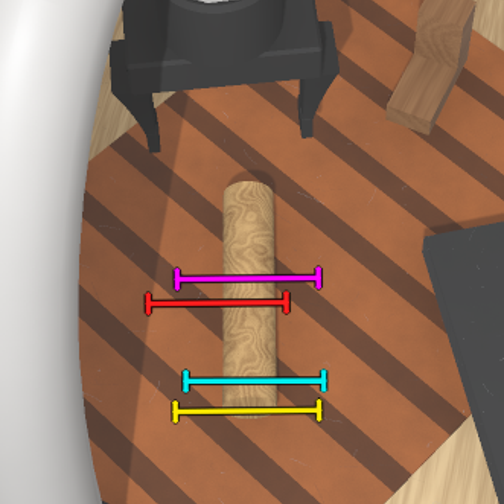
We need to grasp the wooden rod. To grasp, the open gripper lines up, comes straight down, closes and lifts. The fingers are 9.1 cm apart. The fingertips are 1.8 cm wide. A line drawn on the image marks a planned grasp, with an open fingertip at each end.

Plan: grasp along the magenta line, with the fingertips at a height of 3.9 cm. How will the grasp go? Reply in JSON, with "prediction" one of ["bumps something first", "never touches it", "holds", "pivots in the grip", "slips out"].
{"prediction": "never touches it"}
